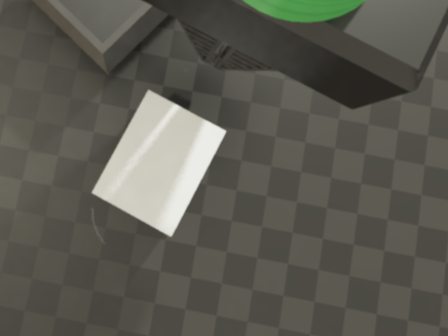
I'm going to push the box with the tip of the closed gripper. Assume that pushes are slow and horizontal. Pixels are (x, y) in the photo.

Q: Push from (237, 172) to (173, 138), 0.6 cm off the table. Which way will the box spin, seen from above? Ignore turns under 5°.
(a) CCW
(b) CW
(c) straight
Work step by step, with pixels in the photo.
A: In the photo, it goes mostly left.
The center of mass is at (158, 162).
The push's line passes above the center of mass.
Pushing left, above the center of mass, turns it counterclockwise.
Answer: a
